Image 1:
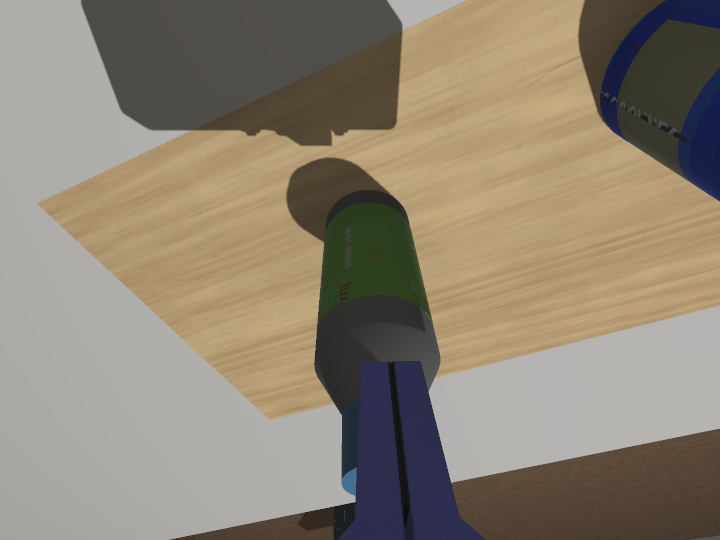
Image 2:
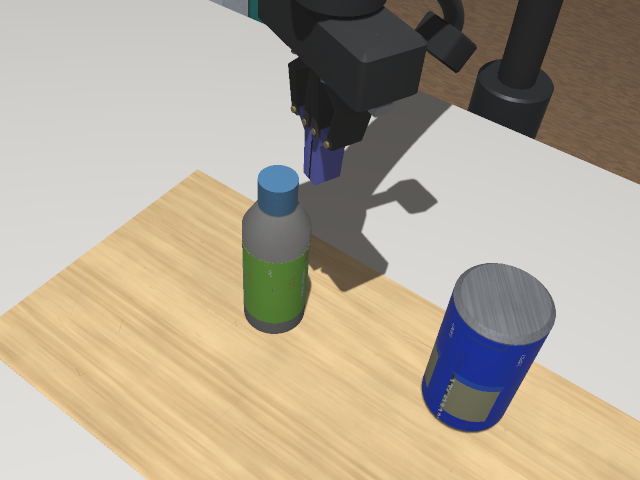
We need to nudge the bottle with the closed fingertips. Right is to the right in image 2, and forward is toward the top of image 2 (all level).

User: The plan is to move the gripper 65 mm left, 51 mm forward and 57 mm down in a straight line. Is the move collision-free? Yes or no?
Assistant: Yes
